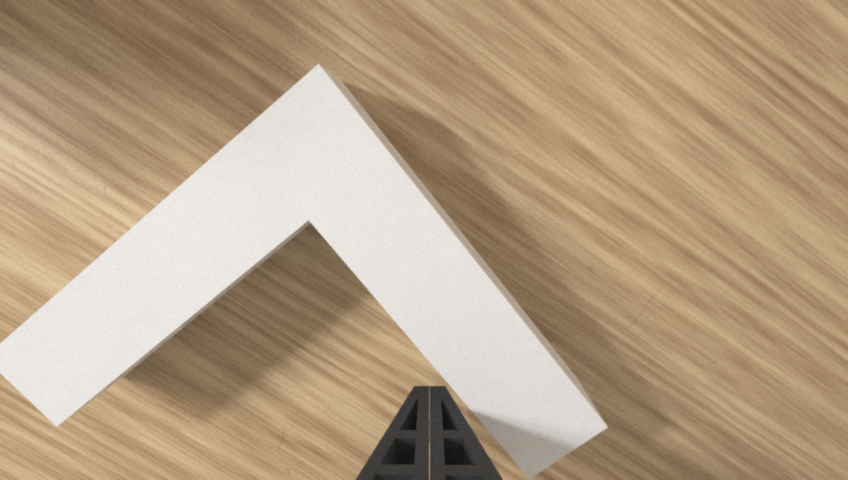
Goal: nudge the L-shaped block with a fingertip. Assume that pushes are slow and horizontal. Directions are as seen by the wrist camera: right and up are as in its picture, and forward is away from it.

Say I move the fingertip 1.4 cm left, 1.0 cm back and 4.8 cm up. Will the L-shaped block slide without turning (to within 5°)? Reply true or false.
false
